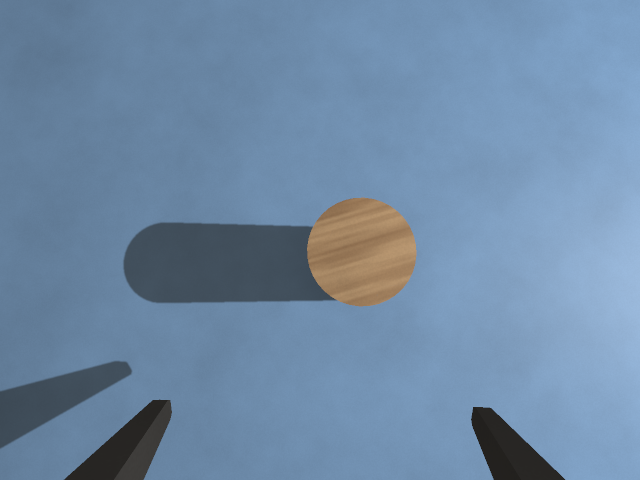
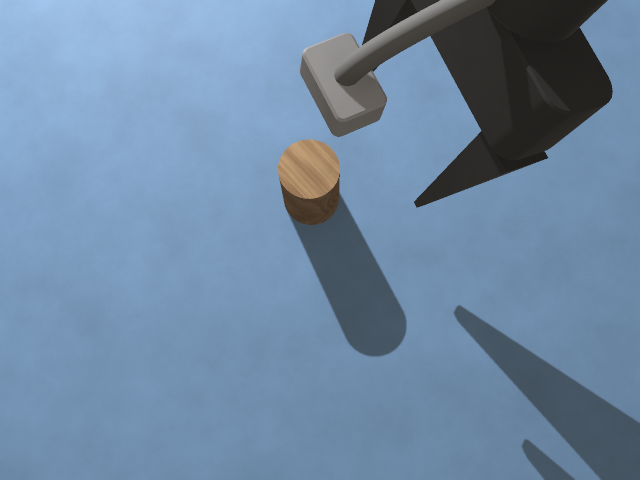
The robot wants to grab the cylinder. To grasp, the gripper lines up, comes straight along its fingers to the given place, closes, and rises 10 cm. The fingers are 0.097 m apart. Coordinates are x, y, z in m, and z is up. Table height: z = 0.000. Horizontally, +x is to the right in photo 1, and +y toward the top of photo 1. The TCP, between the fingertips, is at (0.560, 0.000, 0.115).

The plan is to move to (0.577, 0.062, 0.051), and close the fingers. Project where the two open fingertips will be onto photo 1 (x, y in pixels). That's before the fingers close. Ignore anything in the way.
(260, 239) and (450, 243)

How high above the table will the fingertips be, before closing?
0.051 m

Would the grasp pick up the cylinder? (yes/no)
yes
